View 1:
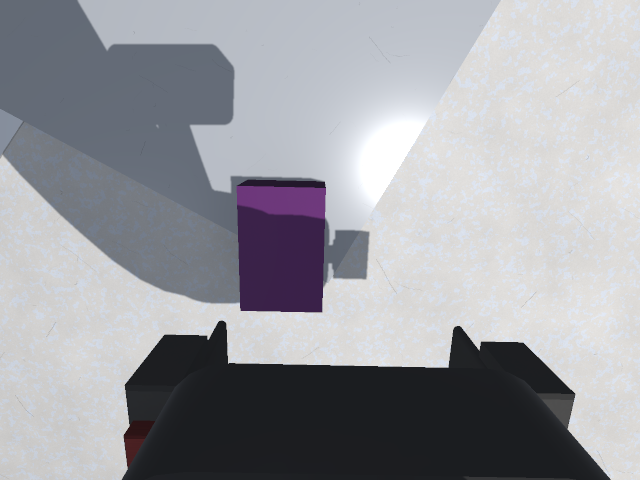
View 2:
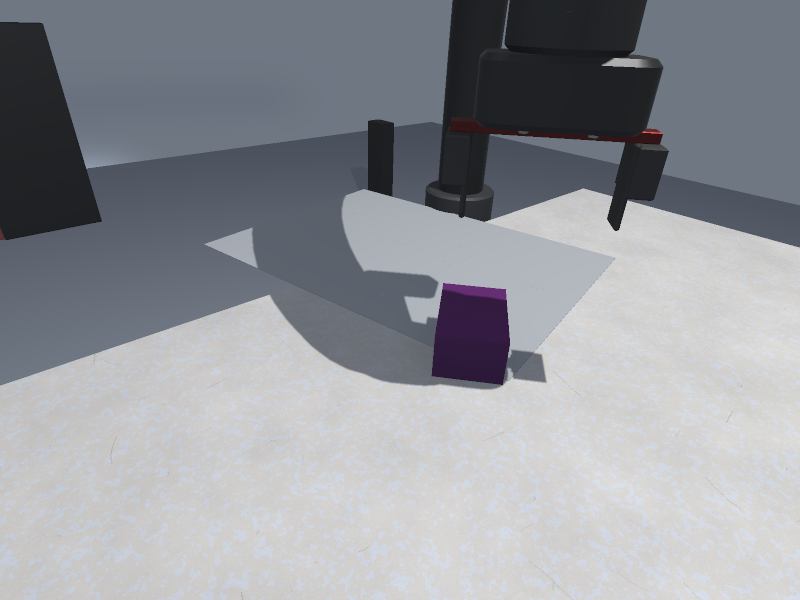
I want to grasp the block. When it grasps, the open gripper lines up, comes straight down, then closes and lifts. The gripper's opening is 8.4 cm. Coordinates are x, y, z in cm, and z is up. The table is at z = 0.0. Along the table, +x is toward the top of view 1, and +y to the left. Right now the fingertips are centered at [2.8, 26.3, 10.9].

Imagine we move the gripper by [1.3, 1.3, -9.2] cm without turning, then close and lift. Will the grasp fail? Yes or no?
No

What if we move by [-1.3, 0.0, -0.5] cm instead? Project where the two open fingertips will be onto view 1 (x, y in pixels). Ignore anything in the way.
[232, 364] and [443, 369]
